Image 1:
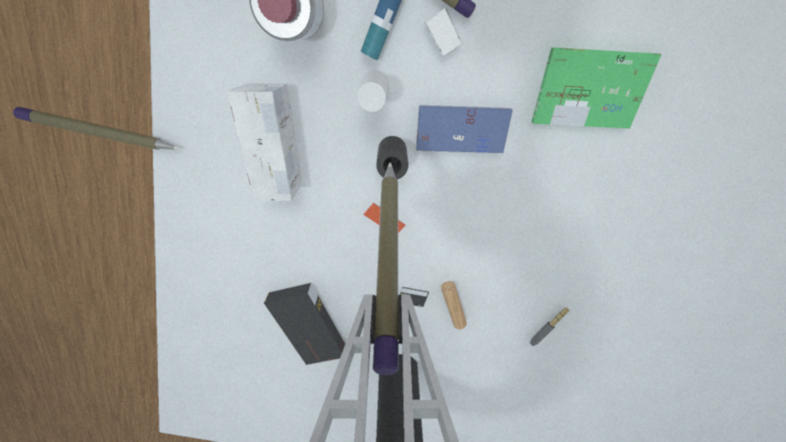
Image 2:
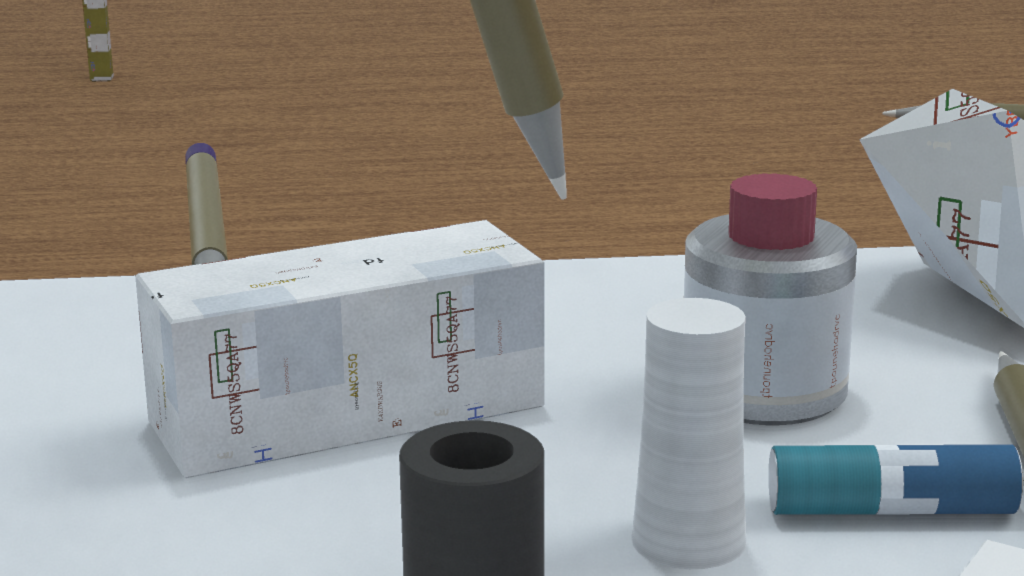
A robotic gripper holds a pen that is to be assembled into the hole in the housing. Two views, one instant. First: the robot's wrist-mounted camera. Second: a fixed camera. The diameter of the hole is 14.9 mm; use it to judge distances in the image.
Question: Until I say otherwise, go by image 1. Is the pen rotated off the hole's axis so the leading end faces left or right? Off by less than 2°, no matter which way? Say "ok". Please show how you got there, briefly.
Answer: Leading end at [390, 163]
50 mm back along its center line: [388, 222]
If it were straight, that would be at [389, 199]
The difference has a component of 0.4 px left
At about 1.9 px/mm, that's 0.4 / 1.9 = 0.2 mm
Its tail end leans asin(0.2 / 50) = 0° that way
=> ok
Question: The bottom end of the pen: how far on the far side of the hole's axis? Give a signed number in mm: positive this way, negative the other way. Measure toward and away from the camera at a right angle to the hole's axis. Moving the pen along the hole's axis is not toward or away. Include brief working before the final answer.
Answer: Image 1: leading end at [390, 163], hole at [392, 165]
Image 2: leading end at [563, 197], hole at [471, 450]
Let g be the gap along the axis, d the offset away from image 1's camera, and s the offset to the right in image 1
s ≈ -1.6 mm
In image 1 it looks -1.3 mm out along the axis: 0.37 g + 0.93 d + 0.01 s = -1.3
In image 2 it looks 42.9 mm out along the axis: 0.9 g - 0.17 d - 0.41 s = 42.9
Solving: g = 43.4 mm, d = -18.7 mm
=> -18.7
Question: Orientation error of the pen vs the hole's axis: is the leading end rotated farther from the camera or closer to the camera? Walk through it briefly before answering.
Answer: If it were straight, the pen would be seen about 21° from end-on
It's seen about 39° from end-on
Its tail end leans 39 - 21 = 18° farther from the camera, so its leading end points closer to the camera
=> closer
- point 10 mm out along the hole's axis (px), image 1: [392, 170]
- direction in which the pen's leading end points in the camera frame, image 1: [0.01, -0.75, 0.66]
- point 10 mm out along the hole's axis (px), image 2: [470, 398]
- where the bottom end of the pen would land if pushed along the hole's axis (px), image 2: [563, 427]
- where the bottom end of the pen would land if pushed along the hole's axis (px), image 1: [390, 142]
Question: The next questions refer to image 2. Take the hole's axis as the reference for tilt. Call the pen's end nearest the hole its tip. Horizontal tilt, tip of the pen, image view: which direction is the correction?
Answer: Left
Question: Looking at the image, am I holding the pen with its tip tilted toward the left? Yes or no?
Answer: No
